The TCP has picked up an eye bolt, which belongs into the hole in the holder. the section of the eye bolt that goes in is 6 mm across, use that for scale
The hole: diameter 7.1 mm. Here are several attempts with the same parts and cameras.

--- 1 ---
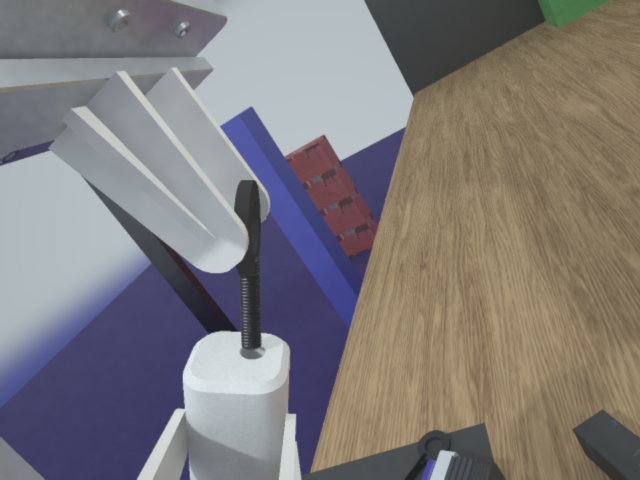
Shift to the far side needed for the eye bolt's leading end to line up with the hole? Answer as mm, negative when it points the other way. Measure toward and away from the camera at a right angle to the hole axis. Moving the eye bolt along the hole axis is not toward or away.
-1
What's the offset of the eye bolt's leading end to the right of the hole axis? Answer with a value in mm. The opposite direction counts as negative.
0
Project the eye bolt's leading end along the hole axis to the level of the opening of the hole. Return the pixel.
[251, 348]
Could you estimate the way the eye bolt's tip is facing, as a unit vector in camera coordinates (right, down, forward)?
[-0.01, 0.96, 0.27]
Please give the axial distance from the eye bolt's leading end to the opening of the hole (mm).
1 mm

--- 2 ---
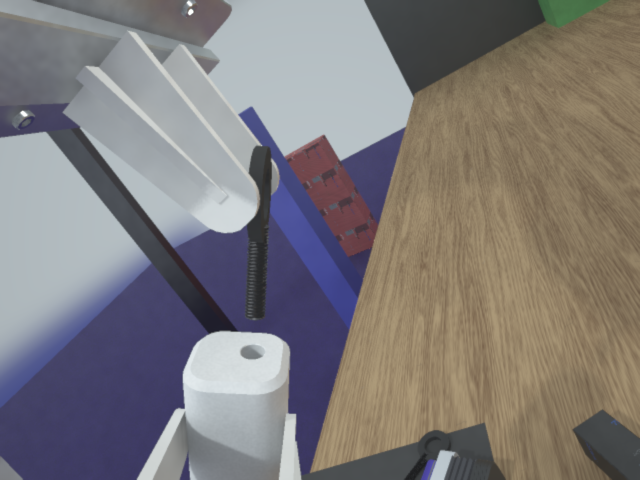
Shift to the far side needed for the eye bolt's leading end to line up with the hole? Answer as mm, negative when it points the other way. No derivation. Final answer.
-3
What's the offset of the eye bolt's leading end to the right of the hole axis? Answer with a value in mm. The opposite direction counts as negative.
1
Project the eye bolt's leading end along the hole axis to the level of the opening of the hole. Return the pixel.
[255, 345]
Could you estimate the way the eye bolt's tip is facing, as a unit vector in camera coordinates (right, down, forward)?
[-0.07, 0.98, 0.20]
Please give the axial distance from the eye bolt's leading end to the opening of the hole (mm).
10 mm

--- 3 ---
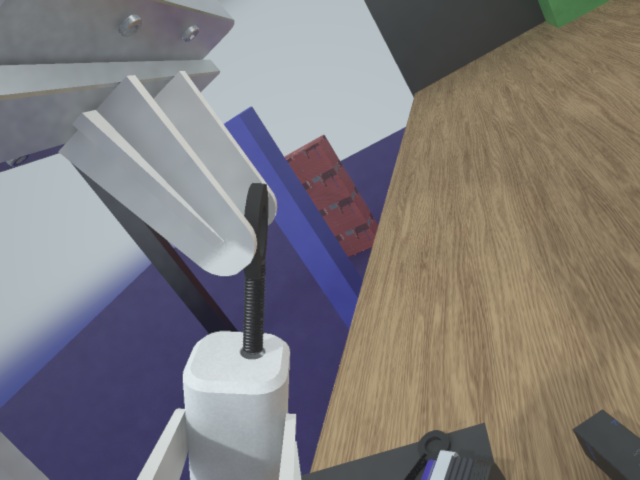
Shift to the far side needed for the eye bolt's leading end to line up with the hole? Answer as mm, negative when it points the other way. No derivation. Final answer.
0
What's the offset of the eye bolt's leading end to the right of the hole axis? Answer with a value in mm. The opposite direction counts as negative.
0
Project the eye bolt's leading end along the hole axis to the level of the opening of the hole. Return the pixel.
[252, 351]
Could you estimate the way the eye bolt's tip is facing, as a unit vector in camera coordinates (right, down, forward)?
[-0.06, 0.97, 0.23]
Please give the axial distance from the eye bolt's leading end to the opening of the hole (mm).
1 mm

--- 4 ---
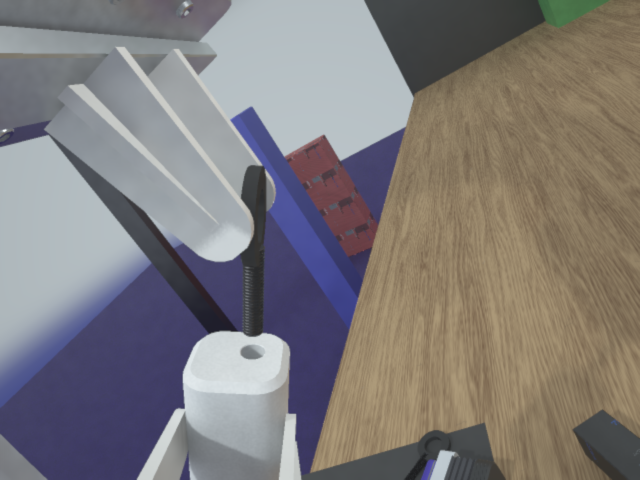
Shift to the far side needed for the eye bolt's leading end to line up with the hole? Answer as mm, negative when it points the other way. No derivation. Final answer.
-1
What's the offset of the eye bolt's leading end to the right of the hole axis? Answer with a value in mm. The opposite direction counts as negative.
0
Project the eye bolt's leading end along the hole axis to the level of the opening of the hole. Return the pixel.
[253, 348]
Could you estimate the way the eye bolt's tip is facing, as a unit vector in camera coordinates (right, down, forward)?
[-0.06, 0.93, 0.37]
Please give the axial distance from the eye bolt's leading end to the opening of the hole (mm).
6 mm

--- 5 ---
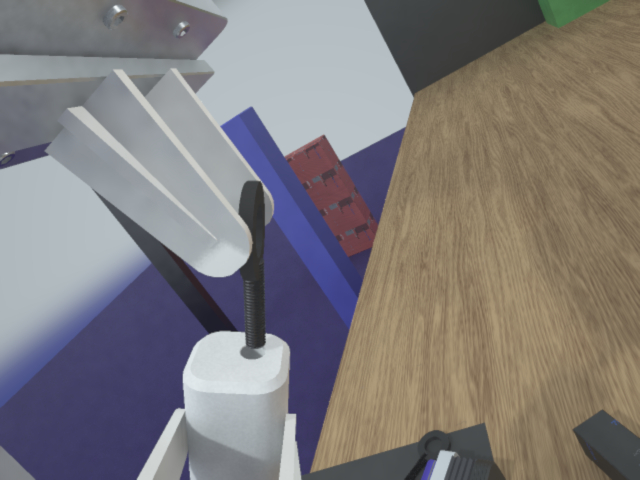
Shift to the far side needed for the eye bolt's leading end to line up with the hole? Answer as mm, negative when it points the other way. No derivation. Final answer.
-1
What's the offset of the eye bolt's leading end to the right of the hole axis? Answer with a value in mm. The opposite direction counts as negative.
1
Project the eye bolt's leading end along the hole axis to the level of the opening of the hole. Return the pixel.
[255, 348]
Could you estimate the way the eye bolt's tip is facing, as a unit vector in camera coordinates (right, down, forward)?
[-0.03, 0.93, 0.38]
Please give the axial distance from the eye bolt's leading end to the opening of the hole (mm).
2 mm

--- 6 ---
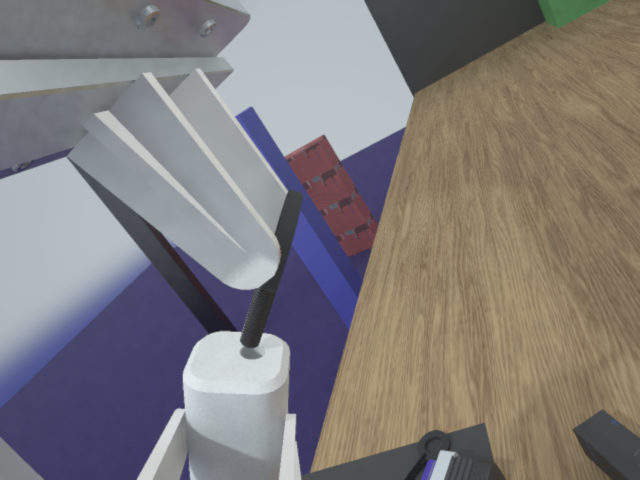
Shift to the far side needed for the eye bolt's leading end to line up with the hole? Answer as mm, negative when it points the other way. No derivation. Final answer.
-1
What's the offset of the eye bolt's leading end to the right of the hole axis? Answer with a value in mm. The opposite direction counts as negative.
-1
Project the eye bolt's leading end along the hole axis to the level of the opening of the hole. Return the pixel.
[249, 349]
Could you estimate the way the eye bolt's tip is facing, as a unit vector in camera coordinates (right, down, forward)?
[-0.30, 0.83, 0.47]
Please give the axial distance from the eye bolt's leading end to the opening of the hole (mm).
3 mm

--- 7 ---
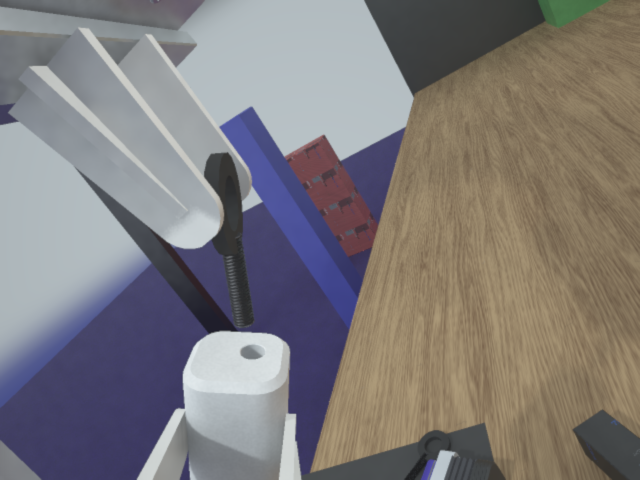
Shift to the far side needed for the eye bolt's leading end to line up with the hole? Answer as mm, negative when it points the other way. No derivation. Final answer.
-1
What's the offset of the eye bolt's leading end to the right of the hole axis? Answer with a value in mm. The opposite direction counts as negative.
-2
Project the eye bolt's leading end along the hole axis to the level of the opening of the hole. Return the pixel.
[244, 349]
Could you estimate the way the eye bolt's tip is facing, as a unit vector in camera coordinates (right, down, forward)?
[0.08, 0.93, 0.36]
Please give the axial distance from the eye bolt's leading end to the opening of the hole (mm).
9 mm

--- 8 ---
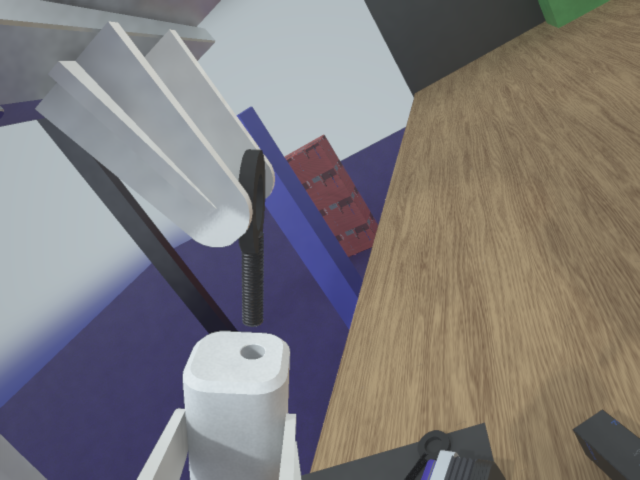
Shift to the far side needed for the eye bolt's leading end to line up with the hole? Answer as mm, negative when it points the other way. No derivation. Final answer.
0
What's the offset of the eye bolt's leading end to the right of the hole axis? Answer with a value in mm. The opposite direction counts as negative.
0
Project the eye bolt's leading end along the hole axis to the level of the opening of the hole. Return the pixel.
[252, 351]
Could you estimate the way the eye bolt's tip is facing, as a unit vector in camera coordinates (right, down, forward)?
[-0.05, 0.93, 0.38]
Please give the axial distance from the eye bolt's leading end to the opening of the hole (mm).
10 mm
